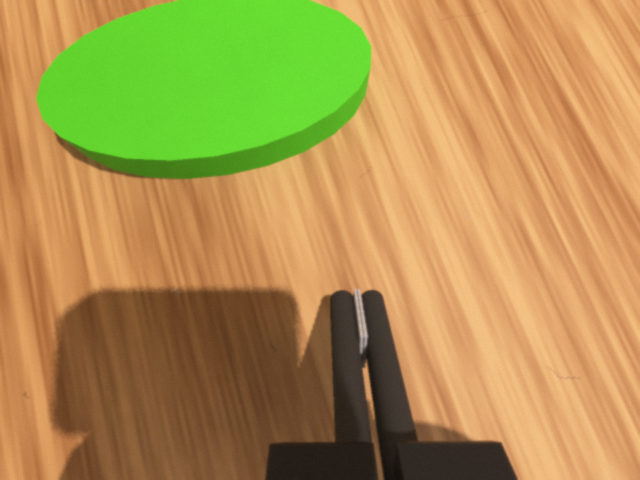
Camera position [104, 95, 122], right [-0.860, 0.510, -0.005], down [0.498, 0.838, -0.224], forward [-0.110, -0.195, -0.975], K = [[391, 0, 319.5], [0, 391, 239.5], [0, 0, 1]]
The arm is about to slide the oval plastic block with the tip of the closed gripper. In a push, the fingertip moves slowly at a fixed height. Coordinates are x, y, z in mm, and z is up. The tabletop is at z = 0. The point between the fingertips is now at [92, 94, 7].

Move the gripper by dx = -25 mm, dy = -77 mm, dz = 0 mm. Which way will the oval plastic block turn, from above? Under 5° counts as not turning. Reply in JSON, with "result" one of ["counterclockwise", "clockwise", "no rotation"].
{"result": "counterclockwise"}
